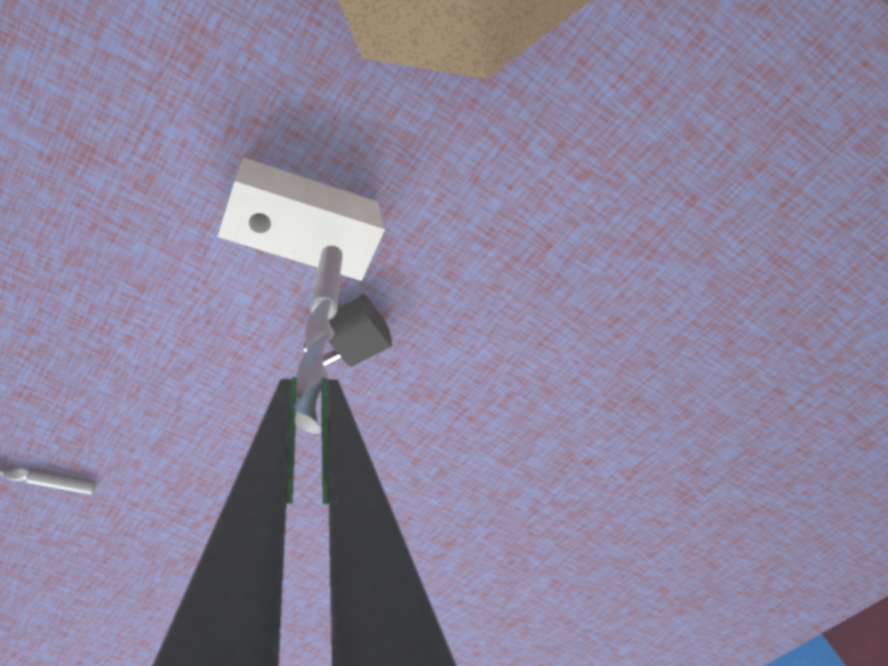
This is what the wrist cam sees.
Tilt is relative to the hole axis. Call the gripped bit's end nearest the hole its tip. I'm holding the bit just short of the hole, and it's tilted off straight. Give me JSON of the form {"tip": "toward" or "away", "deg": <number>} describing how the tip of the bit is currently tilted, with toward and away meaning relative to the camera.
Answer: {"tip": "away", "deg": 4}
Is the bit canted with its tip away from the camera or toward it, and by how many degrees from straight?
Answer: Tip away from the camera, 4°
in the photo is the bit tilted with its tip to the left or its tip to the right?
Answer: right
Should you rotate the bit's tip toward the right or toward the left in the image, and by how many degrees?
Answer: Toward the left, 6°
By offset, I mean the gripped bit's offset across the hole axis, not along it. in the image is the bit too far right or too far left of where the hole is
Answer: too far right
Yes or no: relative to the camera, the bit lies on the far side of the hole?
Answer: No
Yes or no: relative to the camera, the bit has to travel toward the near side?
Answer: No
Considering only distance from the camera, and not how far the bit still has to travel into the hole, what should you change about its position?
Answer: Move it farther from the camera
